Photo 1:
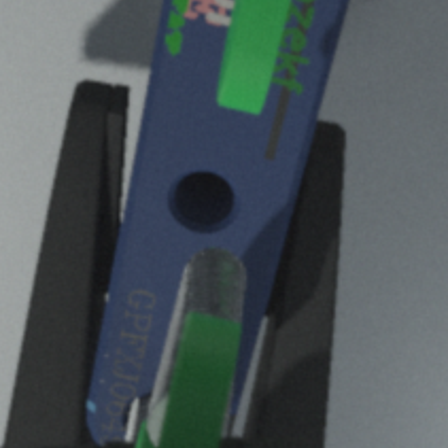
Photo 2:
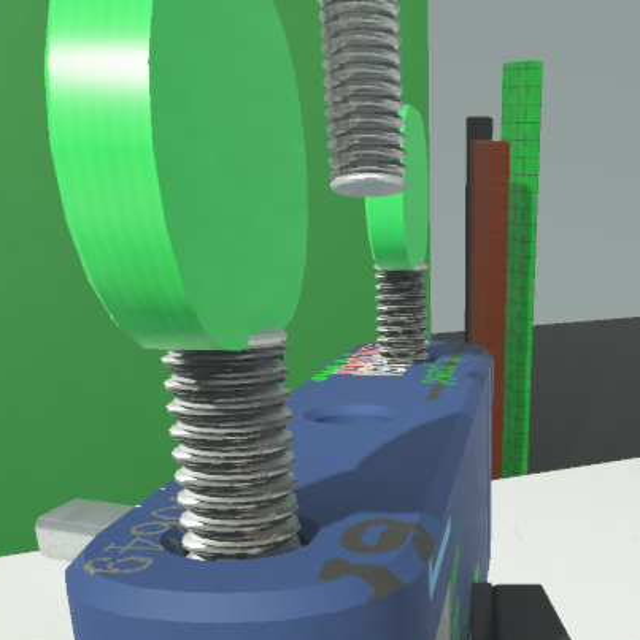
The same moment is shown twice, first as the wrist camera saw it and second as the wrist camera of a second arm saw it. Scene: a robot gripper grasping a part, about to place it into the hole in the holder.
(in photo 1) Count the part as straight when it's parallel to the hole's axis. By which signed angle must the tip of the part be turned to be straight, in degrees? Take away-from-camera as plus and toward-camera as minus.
-11.2°
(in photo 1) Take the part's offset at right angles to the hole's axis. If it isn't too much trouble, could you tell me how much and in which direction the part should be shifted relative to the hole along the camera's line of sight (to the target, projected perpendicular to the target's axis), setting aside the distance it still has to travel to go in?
1 mm away from the camera
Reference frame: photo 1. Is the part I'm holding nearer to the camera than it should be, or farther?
It's nearer than it should be.
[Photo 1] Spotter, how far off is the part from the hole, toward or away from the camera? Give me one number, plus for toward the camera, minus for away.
+1 mm
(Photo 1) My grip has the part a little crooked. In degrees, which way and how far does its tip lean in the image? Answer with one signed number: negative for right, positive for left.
-1.9°
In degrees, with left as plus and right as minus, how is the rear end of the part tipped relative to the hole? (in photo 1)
+1.9°
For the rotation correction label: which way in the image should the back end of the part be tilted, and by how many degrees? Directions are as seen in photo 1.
Right, 1.9°
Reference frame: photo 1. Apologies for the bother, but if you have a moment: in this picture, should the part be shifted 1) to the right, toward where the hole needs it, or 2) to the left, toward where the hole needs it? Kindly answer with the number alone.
2
